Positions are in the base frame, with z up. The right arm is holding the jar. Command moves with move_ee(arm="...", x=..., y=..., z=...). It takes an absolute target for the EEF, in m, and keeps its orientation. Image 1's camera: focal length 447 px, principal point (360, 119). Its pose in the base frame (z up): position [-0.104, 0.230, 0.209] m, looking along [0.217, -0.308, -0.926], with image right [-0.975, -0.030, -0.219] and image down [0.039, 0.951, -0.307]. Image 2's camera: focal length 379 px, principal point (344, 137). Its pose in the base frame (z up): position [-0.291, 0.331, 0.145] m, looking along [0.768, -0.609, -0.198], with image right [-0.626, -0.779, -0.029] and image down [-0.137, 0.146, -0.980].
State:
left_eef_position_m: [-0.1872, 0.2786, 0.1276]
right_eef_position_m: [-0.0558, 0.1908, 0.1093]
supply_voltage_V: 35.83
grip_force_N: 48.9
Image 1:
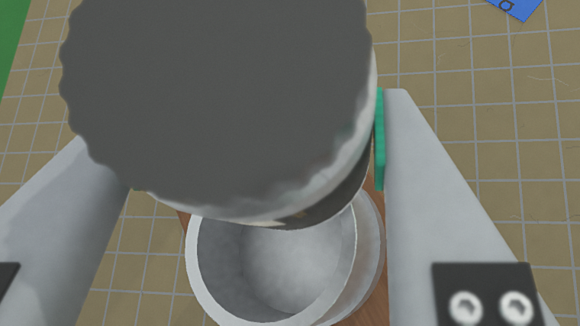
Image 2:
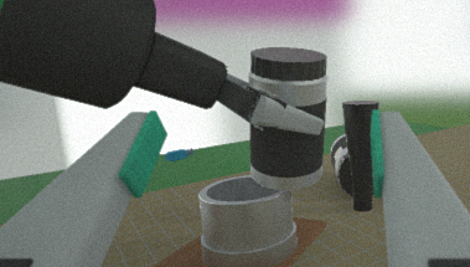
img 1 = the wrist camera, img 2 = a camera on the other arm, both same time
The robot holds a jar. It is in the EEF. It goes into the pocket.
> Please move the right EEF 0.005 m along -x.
move_ee(arm="right", x=-0.0608, y=0.1908, z=0.1093)
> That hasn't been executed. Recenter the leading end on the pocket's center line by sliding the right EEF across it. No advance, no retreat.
move_ee(arm="right", x=-0.0448, y=0.2196, z=0.1093)
